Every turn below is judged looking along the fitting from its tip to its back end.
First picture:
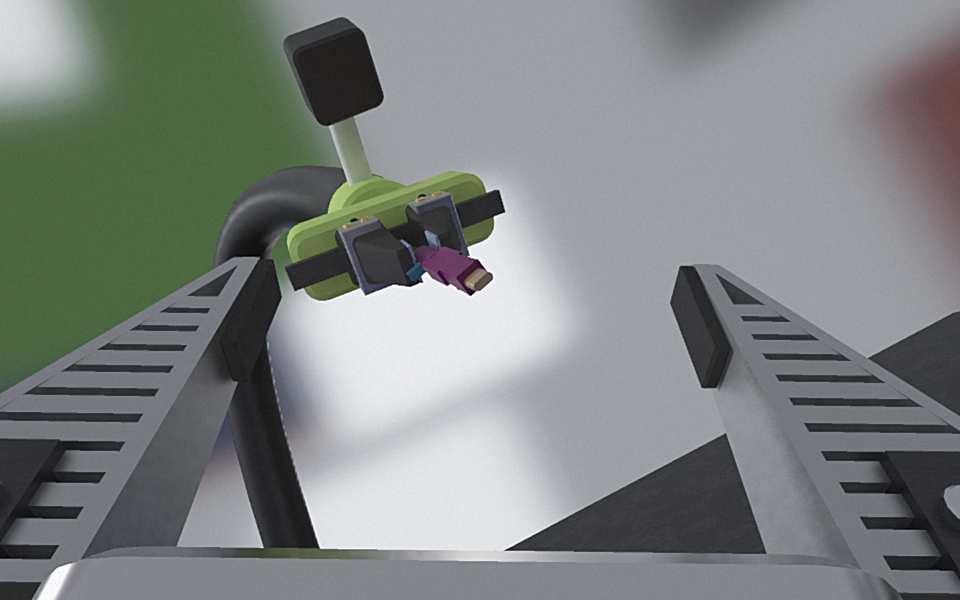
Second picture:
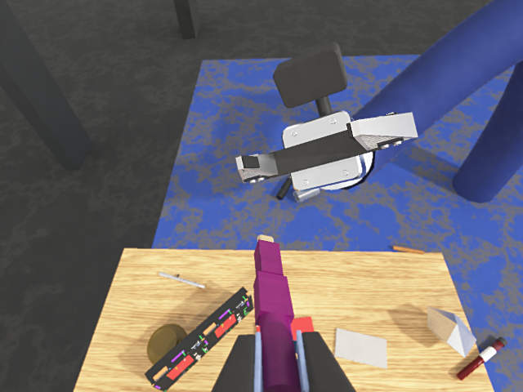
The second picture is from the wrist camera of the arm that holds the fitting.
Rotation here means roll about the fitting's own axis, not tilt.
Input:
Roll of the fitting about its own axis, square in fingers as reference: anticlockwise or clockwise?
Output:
anticlockwise
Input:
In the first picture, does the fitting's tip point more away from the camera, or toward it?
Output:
toward
